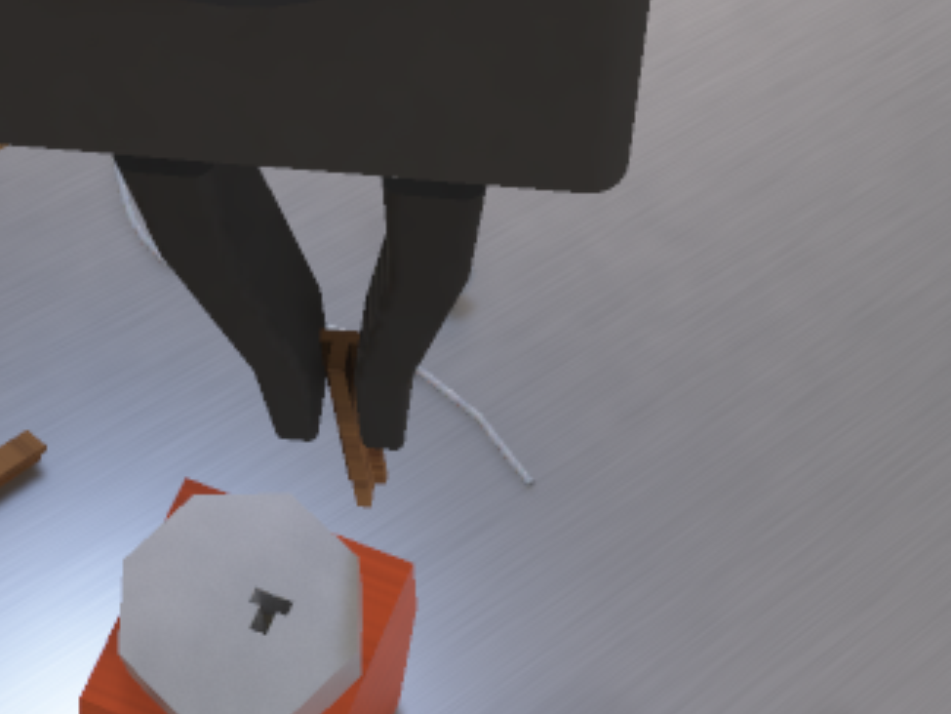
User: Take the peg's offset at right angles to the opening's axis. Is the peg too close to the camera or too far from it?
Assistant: Too far

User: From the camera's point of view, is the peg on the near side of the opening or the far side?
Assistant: The far side.

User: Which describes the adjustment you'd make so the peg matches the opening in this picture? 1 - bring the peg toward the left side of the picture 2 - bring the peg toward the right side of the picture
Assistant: 1

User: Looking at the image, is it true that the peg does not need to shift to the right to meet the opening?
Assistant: Yes

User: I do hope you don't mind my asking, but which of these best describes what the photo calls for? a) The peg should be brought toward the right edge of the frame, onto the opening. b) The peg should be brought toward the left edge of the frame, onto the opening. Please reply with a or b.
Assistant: b

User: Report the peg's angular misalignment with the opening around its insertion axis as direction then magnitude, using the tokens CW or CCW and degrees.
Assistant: CCW 15

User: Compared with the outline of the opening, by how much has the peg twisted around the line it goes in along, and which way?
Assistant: Anticlockwise, 15°.

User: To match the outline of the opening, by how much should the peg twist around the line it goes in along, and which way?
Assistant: Clockwise, 15°.
